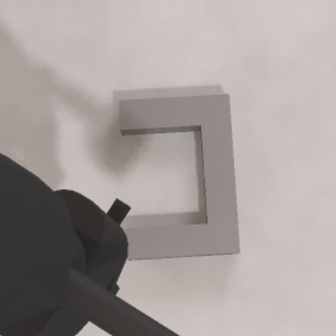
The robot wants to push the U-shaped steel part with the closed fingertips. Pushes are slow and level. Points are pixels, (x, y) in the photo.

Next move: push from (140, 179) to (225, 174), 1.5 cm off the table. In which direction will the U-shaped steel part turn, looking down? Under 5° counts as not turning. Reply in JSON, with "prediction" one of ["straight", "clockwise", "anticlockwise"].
{"prediction": "straight"}
